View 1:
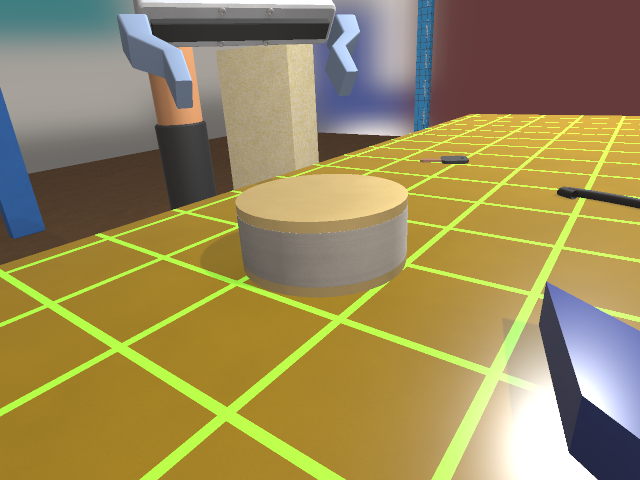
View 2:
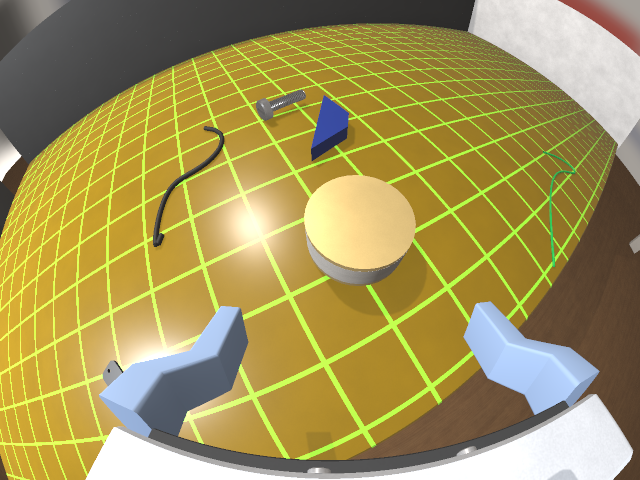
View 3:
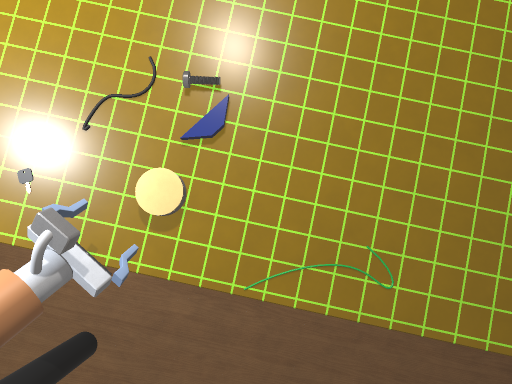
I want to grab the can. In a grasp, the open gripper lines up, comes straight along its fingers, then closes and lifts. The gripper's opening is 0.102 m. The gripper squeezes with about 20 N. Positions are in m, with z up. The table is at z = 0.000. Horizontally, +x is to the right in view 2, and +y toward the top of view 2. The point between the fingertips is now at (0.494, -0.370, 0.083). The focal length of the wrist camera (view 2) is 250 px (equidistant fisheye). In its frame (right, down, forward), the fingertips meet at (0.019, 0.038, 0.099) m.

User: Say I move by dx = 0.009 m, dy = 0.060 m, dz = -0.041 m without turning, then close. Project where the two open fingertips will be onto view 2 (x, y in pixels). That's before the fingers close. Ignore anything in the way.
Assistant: (286, 247) and (433, 247)

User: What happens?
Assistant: It slips out as the fingers close.
